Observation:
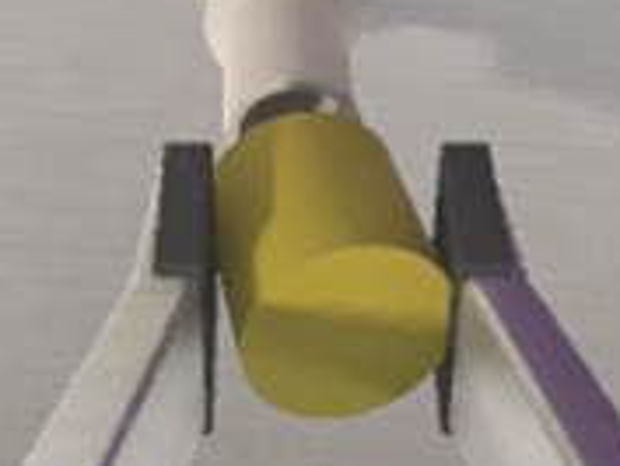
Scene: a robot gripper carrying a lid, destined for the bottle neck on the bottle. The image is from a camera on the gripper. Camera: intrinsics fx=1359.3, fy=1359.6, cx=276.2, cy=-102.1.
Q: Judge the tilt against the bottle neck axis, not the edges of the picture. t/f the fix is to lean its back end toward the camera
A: false
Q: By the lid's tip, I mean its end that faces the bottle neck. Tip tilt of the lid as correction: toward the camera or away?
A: As correction, the tip should be tilted 5° toward the camera.
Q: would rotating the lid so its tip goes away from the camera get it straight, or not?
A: no
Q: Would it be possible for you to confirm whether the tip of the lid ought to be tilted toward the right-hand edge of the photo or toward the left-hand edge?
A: It ought to be tilted toward the right-hand edge.
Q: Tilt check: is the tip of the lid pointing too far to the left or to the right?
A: left
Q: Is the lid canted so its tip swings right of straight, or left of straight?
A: Left
